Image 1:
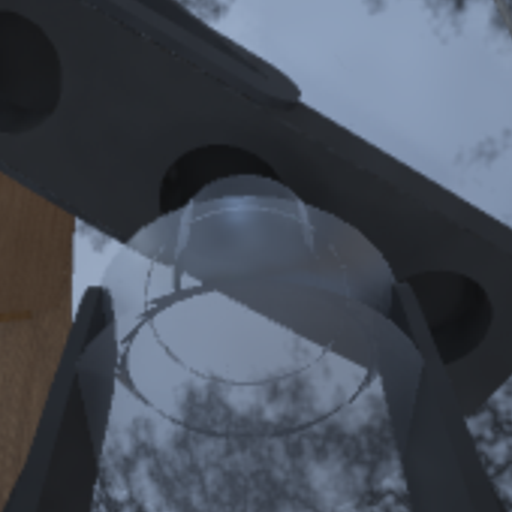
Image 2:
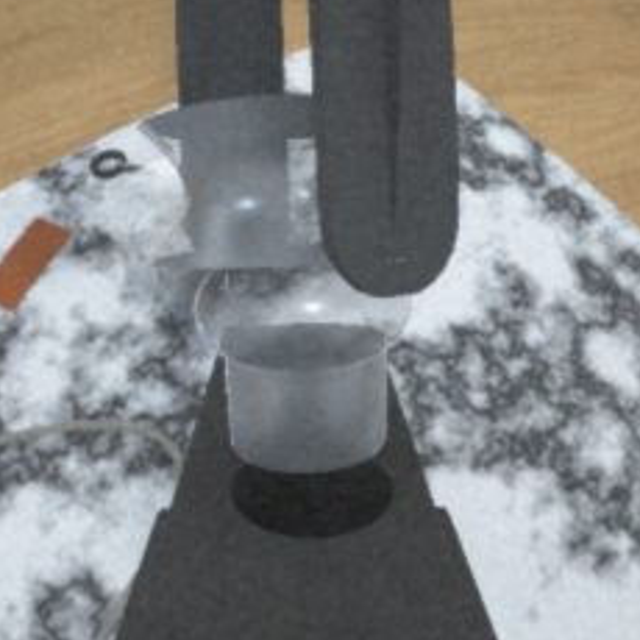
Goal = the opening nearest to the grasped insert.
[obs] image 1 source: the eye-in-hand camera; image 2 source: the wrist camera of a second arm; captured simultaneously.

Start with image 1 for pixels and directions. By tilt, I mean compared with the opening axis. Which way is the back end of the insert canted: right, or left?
It's canted right.

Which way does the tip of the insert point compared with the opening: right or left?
Left

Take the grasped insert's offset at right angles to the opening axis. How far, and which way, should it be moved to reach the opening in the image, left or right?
5.9 mm left

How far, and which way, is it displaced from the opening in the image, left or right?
5.9 mm right

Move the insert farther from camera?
No

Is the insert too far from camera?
Yes
